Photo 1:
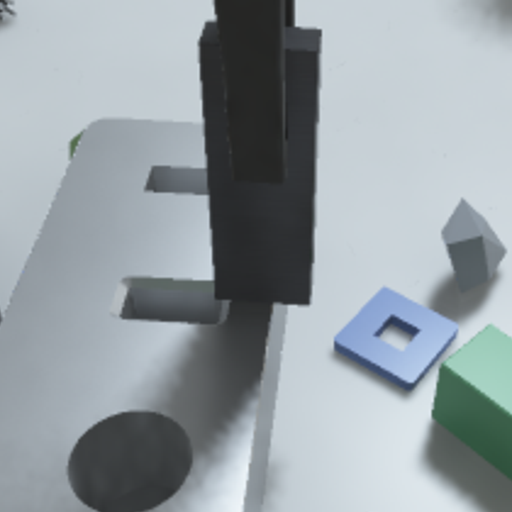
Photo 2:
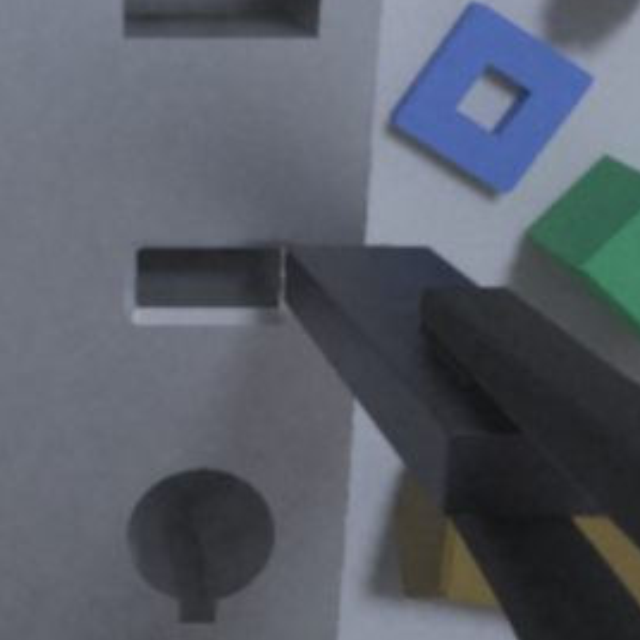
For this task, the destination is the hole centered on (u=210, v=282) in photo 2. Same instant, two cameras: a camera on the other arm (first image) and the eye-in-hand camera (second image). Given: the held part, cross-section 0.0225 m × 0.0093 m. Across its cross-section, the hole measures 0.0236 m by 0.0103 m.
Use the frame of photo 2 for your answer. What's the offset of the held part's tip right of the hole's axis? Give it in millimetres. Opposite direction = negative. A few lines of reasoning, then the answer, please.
Leading end at (355, 273), hole at (210, 282)
Gap along the axis ≈ 2.8 mm
Pushed straight in, it lands at (350, 267)
Its miss has a component of 138.4 px right
Scale that way ≈ 6.29 px/mm
Offset = 138.4 / 6.29 = 22.0 mm
Answer: 22.0

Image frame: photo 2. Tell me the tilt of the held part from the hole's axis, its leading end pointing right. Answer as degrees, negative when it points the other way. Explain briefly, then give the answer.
Leading end at (355, 273)
50 mm back along its center line: (486, 405)
If it were straight, that would be at (480, 420)
The difference has a component of 4.4 px right
At about 8.71 px/mm, that's 4.4 / 8.71 = 0.5 mm
Its rear end leans asin(0.5 / 50) = 1° that way, so its leading end points left
Answer: -1

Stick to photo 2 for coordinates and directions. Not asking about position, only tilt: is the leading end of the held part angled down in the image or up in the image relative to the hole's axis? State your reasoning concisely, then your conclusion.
Leading end at (355, 273)
50 mm back along its center line: (486, 405)
If it were straight, that would be at (480, 420)
The difference has a component of 14.5 px up in the image
At about 8.07 px/mm, that's 14.5 / 8.07 = 1.8 mm
Its rear end leans asin(1.8 / 50) = 2° that way, so its leading end points down in the image
Answer: Down

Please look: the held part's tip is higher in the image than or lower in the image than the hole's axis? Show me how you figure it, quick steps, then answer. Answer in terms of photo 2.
Leading end at (355, 273), hole at (210, 282)
Gap along the axis ≈ 2.8 mm
Pushed straight in, it lands at (350, 267)
Its miss has a component of 15.4 px up in the image
Scale that way ≈ 5.97 px/mm
Offset = 15.4 / 5.97 = 2.6 mm
Answer: Higher
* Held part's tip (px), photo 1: (264, 289)
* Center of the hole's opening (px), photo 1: (171, 300)
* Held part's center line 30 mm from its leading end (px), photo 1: (263, 190)
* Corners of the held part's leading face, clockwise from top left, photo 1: (220, 273), (313, 280), (310, 307), (214, 300)
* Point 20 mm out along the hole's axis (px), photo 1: (163, 238)
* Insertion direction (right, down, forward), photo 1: [-0.05, 0.72, 0.70]
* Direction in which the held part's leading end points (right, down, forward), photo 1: [-0.06, 0.74, 0.67]
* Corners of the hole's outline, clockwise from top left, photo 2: (137, 251), (286, 251), (283, 313), (136, 312)
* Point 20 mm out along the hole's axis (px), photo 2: (234, 330)
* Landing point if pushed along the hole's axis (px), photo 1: (265, 297)
